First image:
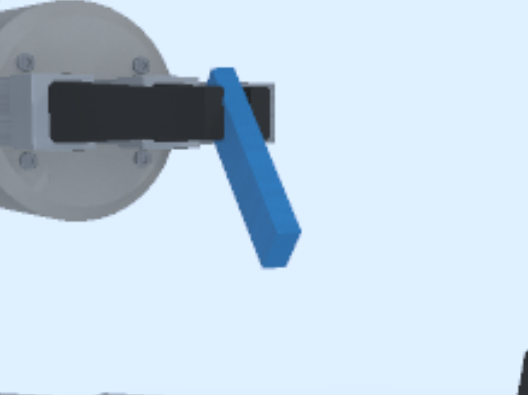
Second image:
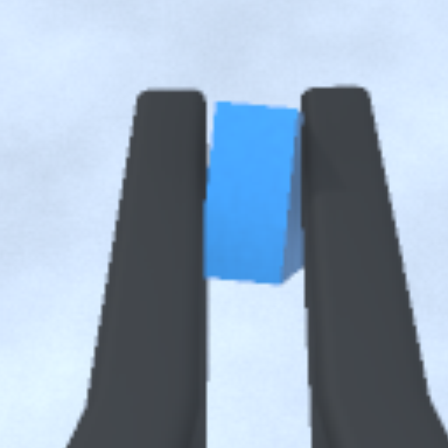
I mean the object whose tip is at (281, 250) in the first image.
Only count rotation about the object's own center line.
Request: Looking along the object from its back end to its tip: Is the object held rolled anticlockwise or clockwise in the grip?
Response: clockwise

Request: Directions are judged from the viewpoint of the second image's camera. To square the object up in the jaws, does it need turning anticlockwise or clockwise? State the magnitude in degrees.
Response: 7 degrees anticlockwise
